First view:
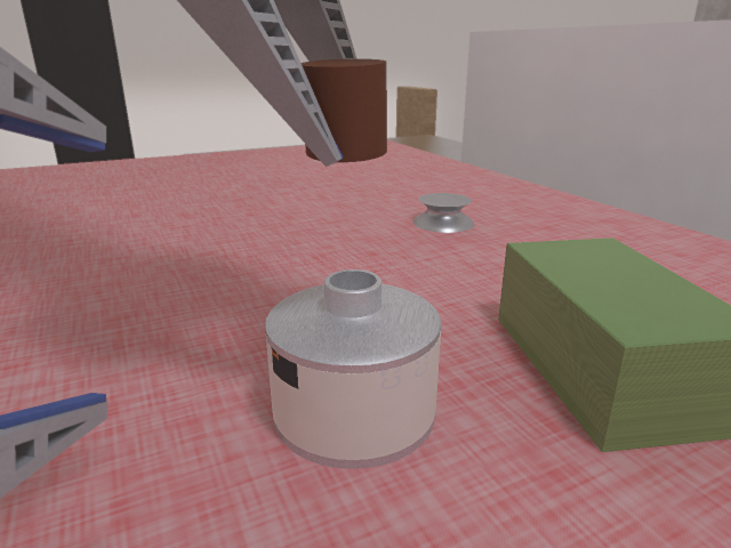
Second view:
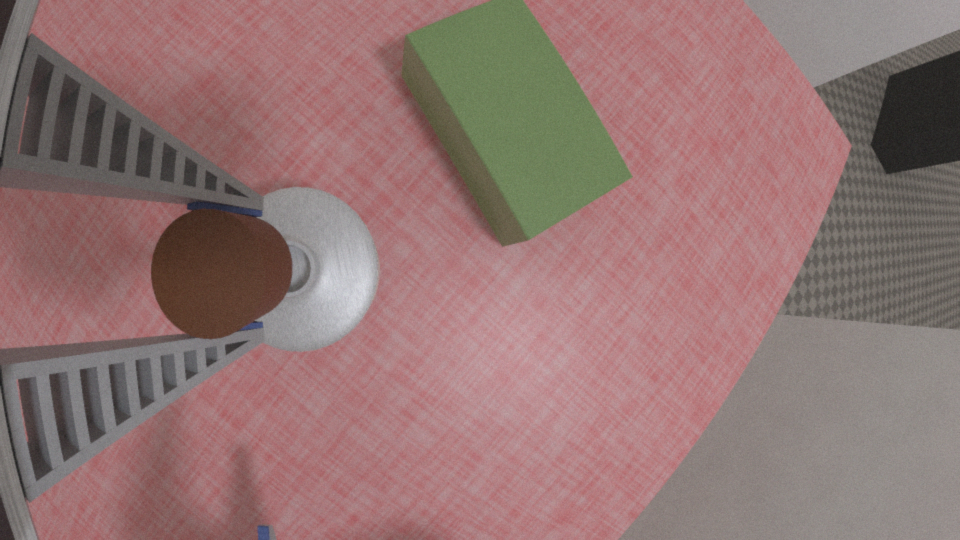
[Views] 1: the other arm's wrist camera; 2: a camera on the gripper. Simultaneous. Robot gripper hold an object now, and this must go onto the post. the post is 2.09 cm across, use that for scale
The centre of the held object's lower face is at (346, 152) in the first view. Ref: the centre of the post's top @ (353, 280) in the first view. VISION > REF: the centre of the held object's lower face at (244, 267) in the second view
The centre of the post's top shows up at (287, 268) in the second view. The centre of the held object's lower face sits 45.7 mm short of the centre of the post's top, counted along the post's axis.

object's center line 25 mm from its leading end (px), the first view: (343, 71)
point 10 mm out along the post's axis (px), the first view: (352, 254)
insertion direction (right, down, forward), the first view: [0.00, 0.92, 0.39]
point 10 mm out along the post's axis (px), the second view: (281, 268)
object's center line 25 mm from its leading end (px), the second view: (209, 273)
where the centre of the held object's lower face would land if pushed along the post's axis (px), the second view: (283, 269)
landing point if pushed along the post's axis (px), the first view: (348, 279)
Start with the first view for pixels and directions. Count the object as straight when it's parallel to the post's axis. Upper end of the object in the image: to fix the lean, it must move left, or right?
right
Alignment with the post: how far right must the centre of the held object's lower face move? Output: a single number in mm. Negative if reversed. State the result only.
+2
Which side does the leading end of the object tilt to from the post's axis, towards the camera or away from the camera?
away
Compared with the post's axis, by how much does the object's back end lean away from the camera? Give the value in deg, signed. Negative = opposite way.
-3
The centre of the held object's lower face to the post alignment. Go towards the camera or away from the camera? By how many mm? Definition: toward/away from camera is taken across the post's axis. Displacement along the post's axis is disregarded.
0 mm
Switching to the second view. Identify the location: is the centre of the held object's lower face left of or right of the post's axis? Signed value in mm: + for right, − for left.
-2
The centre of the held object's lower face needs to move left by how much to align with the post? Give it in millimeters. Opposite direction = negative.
-2
